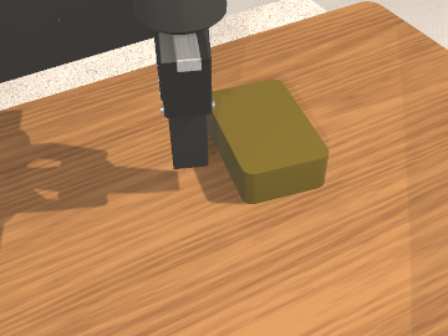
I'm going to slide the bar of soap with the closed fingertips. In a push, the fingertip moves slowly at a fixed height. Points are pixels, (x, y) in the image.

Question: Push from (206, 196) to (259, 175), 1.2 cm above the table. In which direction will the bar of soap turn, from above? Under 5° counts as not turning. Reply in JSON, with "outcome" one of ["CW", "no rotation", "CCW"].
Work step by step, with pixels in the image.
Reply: In the image, it goes mostly right.
The center of mass is at (263, 137).
The push's line passes below the center of mass.
Pushing right, below the center of mass, turns it counterclockwise.
Answer: {"outcome": "CCW"}
